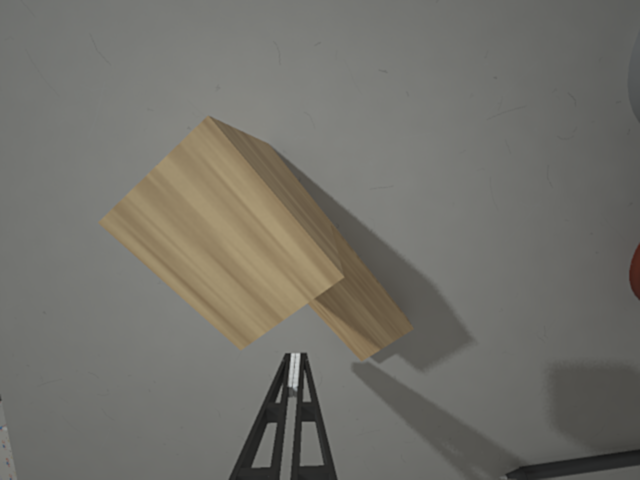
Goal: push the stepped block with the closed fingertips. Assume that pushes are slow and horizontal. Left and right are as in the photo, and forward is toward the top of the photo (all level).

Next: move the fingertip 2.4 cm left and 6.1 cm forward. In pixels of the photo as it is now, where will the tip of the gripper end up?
(226, 225)

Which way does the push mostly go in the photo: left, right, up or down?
up

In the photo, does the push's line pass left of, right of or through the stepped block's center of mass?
Left of it

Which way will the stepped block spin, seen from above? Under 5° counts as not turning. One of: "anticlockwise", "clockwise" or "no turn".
clockwise

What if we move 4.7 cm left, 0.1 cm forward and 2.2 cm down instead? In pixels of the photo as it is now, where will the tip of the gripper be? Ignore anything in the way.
(210, 324)

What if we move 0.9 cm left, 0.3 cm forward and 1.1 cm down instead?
(279, 335)
